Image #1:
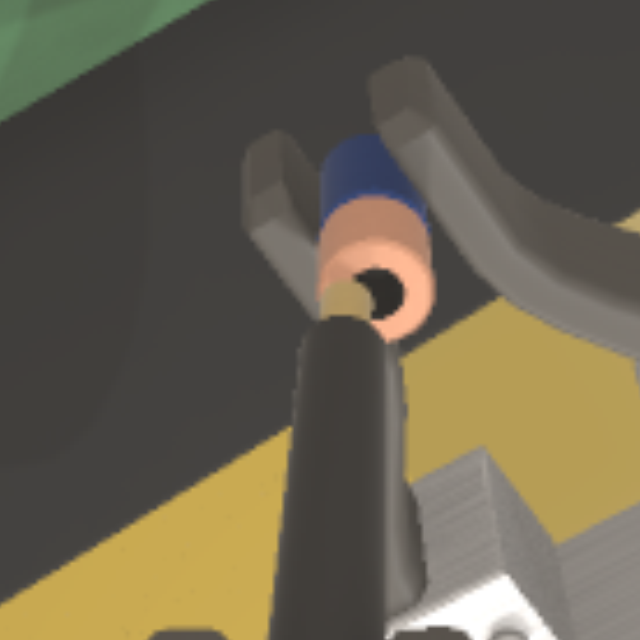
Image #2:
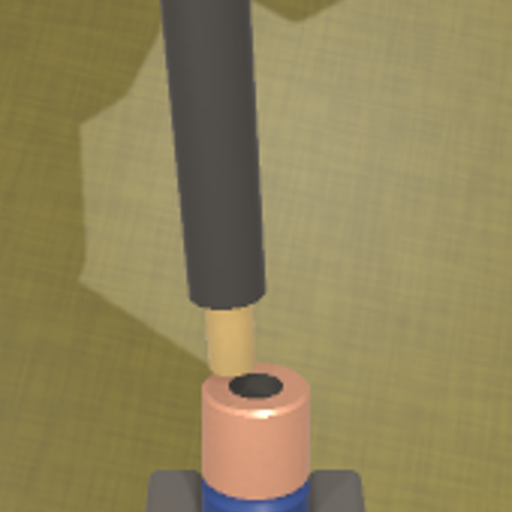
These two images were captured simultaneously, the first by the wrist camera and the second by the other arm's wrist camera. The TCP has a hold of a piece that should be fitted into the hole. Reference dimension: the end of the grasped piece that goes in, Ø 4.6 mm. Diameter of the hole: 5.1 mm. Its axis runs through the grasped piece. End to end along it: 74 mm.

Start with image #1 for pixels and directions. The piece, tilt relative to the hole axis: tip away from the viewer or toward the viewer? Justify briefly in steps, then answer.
Tip at (346, 300)
30 mm back along its center line: (333, 528)
If it were straight, that would be at (348, 505)
The difference has a component of 24.0 px away from the viewer
At about 11.5 px/mm, that's 24.0 / 11.5 = 2.1 mm
Its back end leans asin(2.1 / 30) = 4° that way, so its tip points toward the viewer
=> Toward

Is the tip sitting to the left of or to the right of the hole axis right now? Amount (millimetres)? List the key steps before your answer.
Tip at (346, 300), hole at (376, 293)
Gap along the axis ≈ 1.3 mm
Pushed straight in, it lands at (346, 293)
Its miss has a component of 29.5 px to the left
Scale that way ≈ 11.14 px/mm
Offset = 29.5 / 11.14 = 2.6 mm
=> Left, 2.6 mm

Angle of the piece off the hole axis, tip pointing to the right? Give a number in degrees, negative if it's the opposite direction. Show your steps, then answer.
Tip at (346, 300)
30 mm back along its center line: (333, 528)
If it were straight, that would be at (348, 505)
The difference has a component of 15.2 px to the left
At about 13.36 px/mm, that's 15.2 / 13.36 = 1.1 mm
Its back end leans asin(1.1 / 30) = 2° that way, so its tip points to the right
=> +2
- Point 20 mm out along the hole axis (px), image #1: (380, 420)
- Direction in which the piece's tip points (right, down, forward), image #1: [0.06, -0.35, 0.93]
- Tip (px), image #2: (233, 365)
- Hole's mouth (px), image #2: (255, 385)
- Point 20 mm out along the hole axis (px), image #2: (256, 185)
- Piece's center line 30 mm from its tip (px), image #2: (210, 67)
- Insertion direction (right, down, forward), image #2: [0.00, 0.99, 0.17]
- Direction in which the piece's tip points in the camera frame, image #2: [0.07, 0.98, 0.21]
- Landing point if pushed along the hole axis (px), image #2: (233, 378)

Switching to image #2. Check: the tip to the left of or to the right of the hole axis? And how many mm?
Left, 2.2 mm

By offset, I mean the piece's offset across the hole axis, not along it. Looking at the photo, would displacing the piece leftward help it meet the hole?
No
